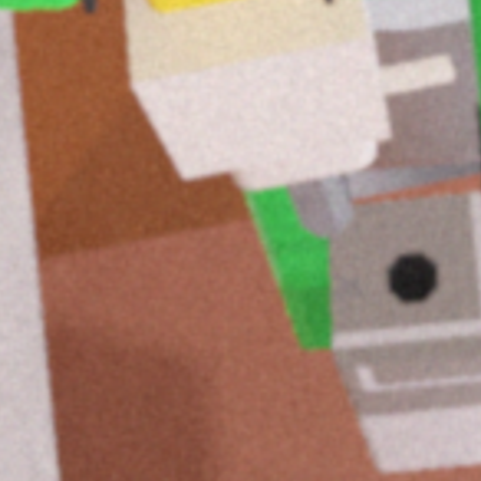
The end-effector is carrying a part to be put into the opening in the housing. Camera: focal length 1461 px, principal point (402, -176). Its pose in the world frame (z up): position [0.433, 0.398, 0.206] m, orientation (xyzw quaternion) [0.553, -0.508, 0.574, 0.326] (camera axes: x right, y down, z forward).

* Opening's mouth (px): (412, 277)
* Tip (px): (326, 212)
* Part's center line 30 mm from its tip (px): (274, 67)
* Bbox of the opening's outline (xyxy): [388, 253, 436, 302]
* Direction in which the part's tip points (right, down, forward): [0.08, 0.57, 0.82]
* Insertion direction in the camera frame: [0.08, 0.60, 0.80]
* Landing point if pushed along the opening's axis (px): (349, 285)
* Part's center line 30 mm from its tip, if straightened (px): (275, 52)

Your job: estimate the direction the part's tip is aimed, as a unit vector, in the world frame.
[-0.29, -0.94, -0.15]

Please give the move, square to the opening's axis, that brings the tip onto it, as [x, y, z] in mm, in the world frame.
[-0.4, -0.9, 6.2]

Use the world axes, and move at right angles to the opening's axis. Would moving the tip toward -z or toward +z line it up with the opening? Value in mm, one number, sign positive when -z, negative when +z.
-6

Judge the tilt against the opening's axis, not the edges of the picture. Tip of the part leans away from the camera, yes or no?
Yes
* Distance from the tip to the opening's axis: 6 mm
